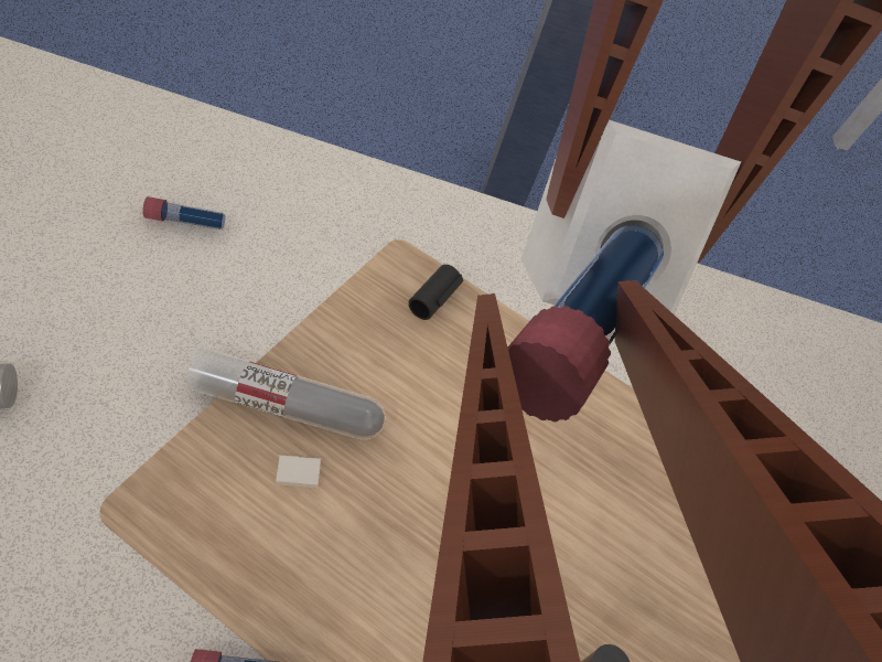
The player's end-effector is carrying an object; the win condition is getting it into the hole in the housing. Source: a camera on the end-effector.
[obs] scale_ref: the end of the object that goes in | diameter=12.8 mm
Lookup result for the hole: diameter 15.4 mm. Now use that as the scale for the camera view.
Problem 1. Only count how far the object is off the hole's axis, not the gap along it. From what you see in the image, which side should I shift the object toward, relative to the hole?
The right
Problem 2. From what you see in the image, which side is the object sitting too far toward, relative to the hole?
The left
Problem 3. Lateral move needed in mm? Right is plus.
2 mm
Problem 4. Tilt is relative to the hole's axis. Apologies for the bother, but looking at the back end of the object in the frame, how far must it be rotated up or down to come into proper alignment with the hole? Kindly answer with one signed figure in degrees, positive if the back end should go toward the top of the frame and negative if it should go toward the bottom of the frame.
+12°
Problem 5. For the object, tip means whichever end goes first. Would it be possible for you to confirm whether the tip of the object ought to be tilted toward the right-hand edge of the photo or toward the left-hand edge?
It ought to be tilted toward the left-hand edge.
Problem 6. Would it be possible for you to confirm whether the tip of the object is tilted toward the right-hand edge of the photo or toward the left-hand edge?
It is tilted toward the right-hand edge.
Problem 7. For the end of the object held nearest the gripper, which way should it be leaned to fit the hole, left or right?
right
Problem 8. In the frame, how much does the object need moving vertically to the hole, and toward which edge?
3 mm, toward the bottom edge
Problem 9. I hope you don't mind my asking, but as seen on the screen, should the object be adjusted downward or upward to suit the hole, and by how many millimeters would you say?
Downward, 3 mm
